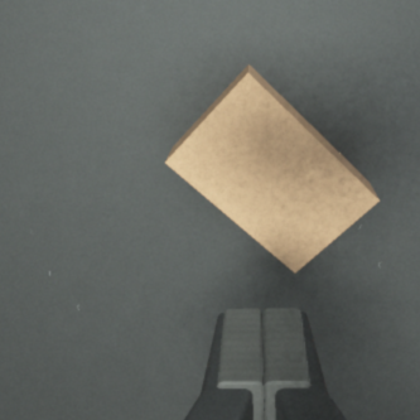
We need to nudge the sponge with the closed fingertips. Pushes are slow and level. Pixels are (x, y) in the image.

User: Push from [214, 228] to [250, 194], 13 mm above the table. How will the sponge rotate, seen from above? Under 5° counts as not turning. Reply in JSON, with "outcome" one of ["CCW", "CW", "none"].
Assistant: {"outcome": "none"}
